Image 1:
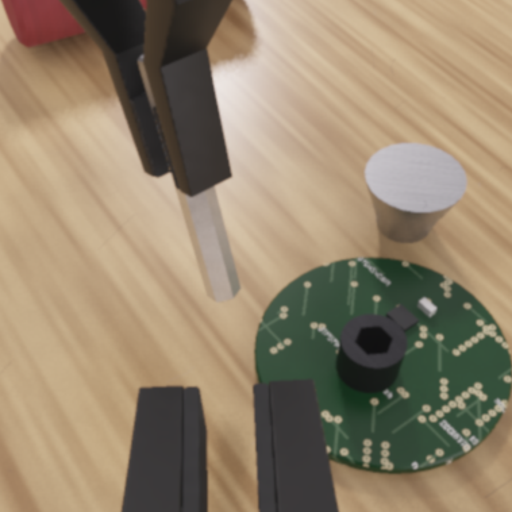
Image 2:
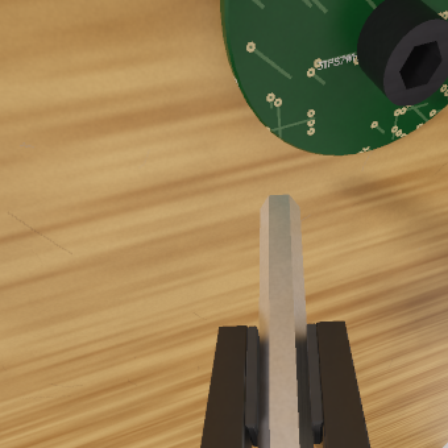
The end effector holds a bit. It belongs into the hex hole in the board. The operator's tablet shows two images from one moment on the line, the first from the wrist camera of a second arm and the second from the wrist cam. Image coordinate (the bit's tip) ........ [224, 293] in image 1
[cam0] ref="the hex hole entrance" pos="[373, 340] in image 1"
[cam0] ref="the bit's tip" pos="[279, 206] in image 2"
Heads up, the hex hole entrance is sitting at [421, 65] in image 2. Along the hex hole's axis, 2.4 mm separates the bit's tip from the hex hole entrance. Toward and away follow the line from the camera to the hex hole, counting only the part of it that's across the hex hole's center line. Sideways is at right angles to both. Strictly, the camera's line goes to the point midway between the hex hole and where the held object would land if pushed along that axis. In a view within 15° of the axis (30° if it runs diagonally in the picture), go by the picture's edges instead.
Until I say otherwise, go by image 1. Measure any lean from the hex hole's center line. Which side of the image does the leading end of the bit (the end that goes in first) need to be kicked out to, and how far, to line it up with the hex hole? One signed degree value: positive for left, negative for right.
14°
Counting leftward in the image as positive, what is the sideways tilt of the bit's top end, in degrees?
14°
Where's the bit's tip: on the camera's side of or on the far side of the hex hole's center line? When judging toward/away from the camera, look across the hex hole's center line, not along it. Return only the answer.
Far side
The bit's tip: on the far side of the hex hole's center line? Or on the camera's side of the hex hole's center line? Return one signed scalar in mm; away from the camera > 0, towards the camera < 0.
7.9
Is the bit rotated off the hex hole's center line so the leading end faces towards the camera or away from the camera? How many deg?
15 degrees towards
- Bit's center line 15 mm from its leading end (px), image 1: [209, 240]
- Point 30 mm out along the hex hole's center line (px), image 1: [396, 253]
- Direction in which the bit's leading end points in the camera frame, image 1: [0.21, 0.75, 0.63]
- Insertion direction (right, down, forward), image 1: [0.00, 0.55, 0.84]
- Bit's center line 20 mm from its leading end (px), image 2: [281, 281]
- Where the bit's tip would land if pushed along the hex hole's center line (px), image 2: [275, 199]
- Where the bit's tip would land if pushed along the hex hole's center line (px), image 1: [224, 300]
